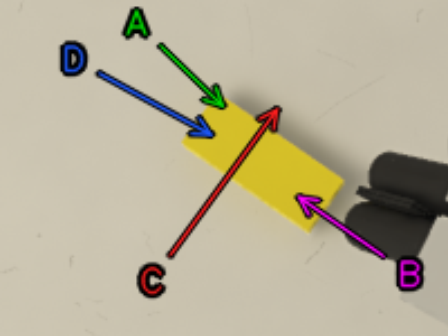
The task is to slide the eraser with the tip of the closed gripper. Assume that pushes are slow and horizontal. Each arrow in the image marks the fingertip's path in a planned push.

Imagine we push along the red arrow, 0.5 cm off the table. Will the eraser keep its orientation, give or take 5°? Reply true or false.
false

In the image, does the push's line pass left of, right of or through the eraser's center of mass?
Left of it

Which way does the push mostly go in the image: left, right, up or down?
up
